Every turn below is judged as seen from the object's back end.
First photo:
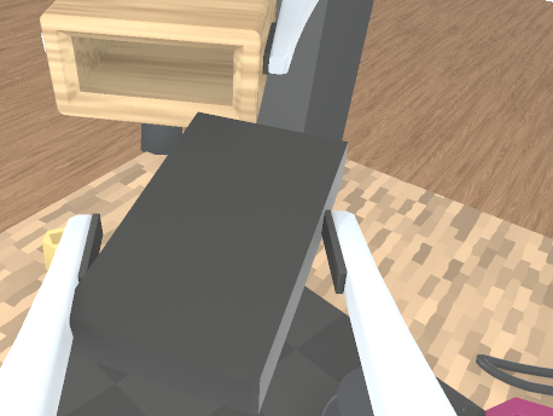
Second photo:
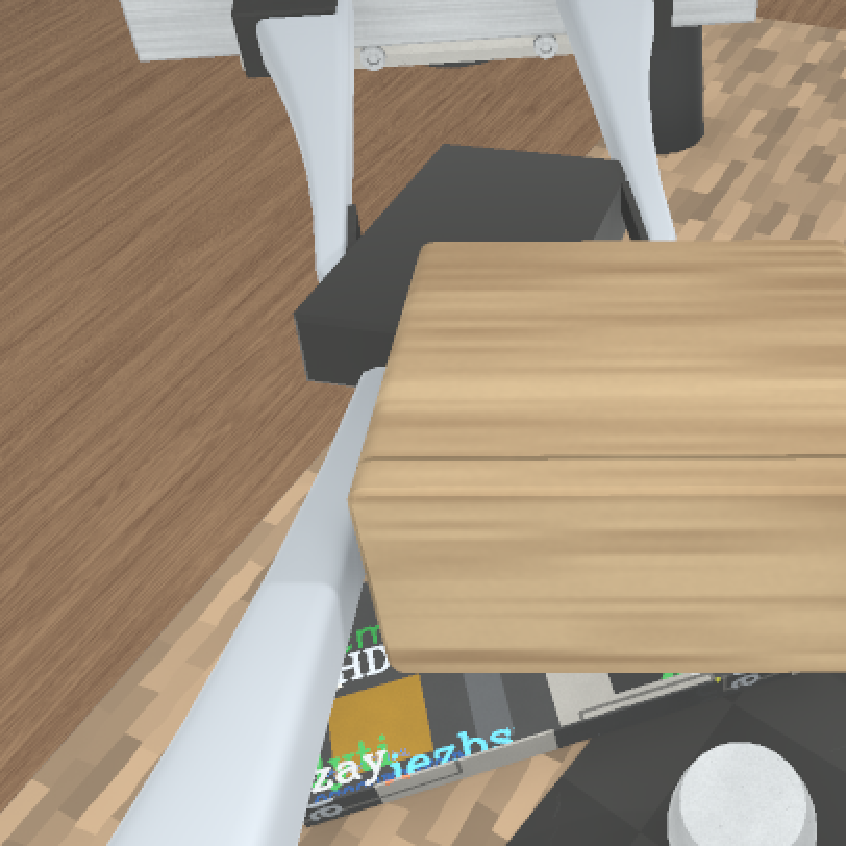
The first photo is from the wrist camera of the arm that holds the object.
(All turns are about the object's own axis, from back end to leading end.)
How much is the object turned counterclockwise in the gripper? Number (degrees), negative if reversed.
1
